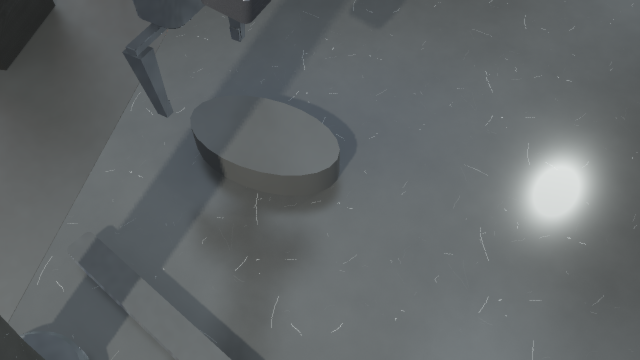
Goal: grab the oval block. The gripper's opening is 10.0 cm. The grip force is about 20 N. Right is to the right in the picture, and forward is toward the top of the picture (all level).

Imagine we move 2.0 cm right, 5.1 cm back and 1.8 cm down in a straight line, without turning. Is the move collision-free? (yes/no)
yes
